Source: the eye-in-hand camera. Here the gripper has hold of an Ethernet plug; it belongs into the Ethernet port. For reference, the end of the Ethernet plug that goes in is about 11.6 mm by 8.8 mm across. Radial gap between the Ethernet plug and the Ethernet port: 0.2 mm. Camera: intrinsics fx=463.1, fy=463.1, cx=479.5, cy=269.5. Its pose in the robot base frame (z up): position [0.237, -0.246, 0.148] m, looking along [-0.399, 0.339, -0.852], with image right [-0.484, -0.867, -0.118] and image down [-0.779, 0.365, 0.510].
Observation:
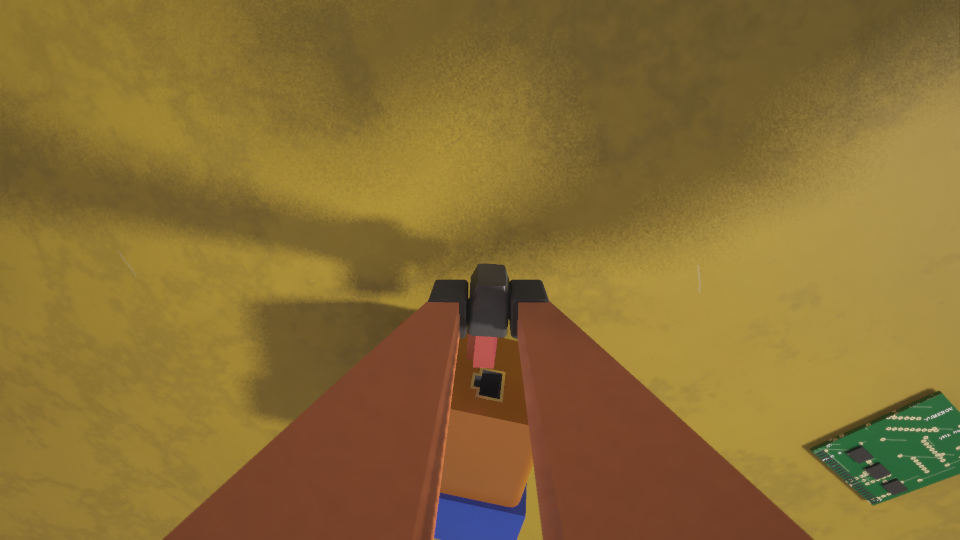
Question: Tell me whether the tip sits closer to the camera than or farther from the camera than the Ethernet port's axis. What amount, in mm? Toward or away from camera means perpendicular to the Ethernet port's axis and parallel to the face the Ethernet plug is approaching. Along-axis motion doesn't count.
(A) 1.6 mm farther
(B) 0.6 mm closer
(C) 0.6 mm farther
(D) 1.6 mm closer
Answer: A
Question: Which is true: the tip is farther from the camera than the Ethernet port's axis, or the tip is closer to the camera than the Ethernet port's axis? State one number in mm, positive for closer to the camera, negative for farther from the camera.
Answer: -1.6
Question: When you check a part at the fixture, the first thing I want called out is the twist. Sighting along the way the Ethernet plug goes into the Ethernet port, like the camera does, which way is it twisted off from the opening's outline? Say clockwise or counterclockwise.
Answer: counterclockwise
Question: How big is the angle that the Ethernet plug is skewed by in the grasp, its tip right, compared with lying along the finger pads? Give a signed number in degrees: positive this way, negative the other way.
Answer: -4
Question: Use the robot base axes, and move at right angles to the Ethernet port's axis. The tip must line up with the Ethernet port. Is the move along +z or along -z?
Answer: +z
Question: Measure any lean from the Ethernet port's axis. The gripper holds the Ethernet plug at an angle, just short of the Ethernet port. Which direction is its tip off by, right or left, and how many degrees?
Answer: Right, 5 degrees
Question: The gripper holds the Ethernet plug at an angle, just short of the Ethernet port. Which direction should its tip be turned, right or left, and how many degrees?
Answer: Left, 5 degrees
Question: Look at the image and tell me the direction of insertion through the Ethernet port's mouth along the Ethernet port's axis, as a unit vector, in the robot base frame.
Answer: [-0.78, 0.62, 0.00]
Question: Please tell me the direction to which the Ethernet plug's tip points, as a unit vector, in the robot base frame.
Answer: [-0.83, 0.55, -0.07]
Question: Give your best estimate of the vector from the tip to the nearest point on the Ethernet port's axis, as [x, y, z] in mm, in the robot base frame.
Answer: [-2.8, -3.5, 1.9]
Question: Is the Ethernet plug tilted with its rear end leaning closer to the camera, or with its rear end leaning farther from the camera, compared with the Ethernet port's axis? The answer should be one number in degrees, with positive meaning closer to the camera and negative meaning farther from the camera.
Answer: 4
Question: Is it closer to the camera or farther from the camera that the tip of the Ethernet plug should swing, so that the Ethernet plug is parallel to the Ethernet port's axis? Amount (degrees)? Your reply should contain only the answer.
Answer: closer, 4°
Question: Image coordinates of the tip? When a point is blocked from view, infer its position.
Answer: [483, 355]
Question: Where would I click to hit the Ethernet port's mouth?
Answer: [491, 383]
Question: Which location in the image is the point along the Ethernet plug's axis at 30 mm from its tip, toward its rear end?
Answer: [490, 281]
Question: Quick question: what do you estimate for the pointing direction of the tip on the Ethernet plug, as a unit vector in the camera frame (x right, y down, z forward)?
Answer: [-0.07, 0.81, 0.58]
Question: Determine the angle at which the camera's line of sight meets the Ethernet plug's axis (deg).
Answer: 44°
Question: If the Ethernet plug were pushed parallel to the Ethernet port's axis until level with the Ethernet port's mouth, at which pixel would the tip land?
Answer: [478, 377]
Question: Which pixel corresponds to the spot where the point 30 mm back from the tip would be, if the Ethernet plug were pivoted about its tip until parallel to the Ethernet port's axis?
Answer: [500, 279]
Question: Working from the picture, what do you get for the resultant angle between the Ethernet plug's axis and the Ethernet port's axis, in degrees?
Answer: 7°
